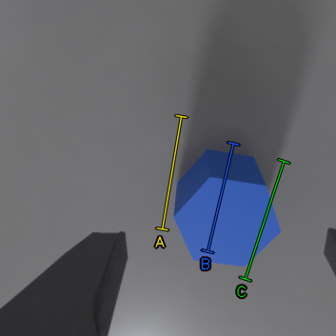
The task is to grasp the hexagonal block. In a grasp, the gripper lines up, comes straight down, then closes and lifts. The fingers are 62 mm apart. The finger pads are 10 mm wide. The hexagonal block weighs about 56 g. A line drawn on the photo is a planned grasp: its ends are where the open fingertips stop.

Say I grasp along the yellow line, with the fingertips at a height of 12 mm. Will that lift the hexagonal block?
No.
